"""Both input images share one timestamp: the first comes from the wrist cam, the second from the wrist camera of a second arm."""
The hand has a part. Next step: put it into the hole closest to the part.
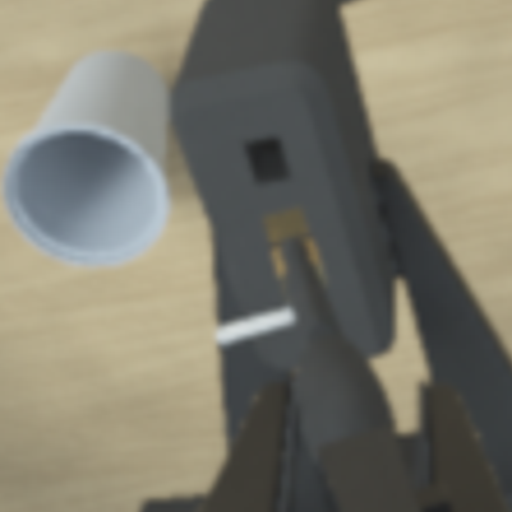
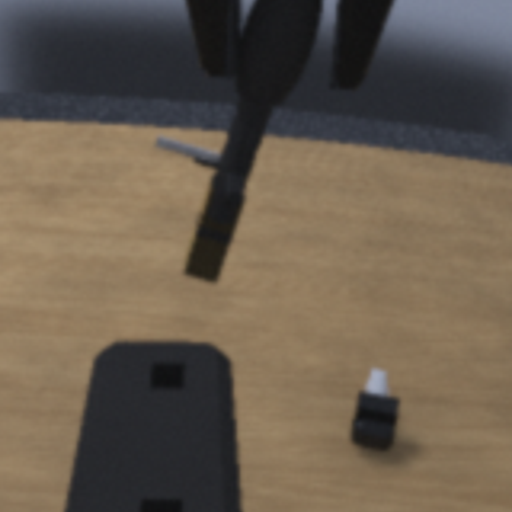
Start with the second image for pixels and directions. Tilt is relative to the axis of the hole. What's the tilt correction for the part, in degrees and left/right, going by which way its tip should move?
15° right
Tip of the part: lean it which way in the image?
Right
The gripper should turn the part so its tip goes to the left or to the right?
So the tip goes to the right.
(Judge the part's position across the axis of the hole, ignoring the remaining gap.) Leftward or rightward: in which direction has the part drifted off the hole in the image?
Rightward
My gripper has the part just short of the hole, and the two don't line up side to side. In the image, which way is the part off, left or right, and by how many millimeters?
Right, 4 mm
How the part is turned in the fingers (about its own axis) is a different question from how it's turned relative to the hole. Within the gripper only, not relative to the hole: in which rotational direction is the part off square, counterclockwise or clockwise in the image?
Counterclockwise
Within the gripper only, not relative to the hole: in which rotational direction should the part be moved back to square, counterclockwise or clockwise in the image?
Clockwise
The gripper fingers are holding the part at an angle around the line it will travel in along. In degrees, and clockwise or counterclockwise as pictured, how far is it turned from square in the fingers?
11 degrees, counterclockwise
